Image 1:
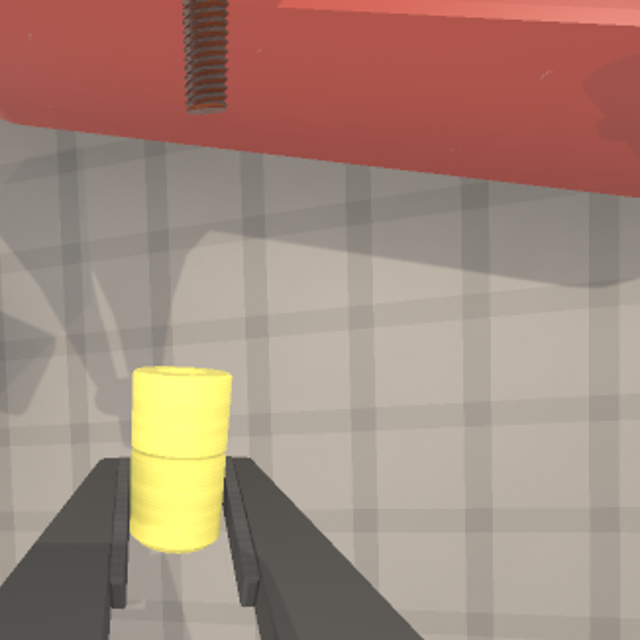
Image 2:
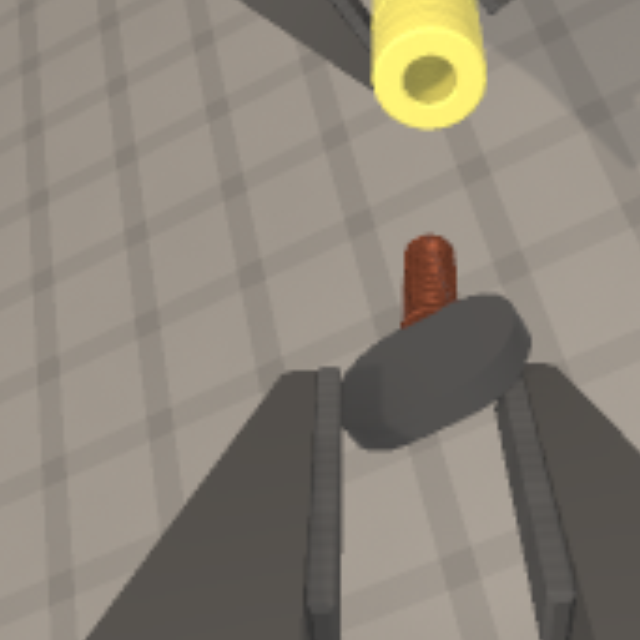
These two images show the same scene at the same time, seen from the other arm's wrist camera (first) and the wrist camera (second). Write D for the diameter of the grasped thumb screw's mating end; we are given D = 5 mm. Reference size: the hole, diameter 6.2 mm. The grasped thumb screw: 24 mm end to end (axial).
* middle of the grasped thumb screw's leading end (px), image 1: (206, 111)
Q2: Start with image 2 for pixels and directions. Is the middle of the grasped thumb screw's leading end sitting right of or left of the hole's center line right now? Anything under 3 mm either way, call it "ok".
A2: ok
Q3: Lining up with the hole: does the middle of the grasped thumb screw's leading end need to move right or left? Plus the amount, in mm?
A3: right, 1.2 mm
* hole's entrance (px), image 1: (182, 371)
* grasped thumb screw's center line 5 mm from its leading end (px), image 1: (205, 55)
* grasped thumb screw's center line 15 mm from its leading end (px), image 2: (430, 346)
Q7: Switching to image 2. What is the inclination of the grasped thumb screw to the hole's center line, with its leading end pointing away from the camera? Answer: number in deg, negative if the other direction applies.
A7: 12
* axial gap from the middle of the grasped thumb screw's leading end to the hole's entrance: 29.6 mm
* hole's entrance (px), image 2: (430, 82)
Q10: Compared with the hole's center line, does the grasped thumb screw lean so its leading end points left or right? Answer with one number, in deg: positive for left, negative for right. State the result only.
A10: -1
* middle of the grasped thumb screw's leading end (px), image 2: (429, 256)
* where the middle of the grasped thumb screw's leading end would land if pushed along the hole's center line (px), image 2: (419, 85)
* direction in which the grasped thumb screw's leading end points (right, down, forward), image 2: [0.00, -0.61, 0.80]
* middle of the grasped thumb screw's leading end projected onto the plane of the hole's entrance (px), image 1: (191, 371)
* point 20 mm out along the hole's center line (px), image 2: (438, 190)
